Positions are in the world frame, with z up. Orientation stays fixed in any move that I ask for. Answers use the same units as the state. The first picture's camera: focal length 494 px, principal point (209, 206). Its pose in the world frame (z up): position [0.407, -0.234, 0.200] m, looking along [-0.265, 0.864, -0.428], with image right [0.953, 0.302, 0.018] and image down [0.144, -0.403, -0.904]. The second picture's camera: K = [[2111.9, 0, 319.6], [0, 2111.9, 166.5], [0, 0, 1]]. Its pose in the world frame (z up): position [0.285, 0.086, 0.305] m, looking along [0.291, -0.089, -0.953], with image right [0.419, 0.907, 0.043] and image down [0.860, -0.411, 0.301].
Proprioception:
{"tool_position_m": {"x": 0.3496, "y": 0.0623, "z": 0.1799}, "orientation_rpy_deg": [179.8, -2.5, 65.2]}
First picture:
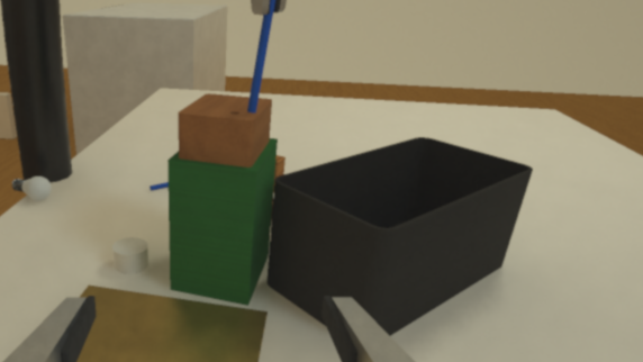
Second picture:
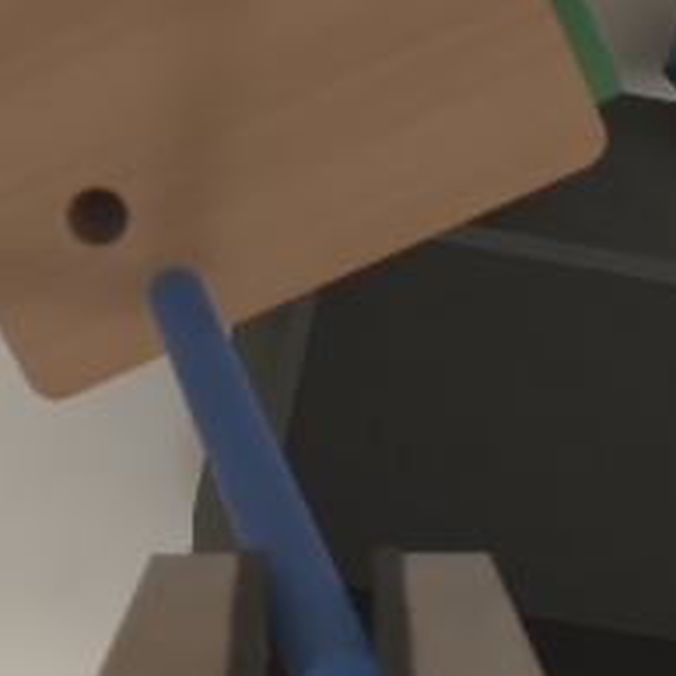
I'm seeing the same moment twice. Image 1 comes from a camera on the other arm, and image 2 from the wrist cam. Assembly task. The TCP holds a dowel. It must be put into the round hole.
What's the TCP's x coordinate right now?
0.3496 m

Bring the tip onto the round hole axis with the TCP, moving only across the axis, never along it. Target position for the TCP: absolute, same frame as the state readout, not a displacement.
{"x": 0.3401, "y": 0.0592, "z": 0.1799}
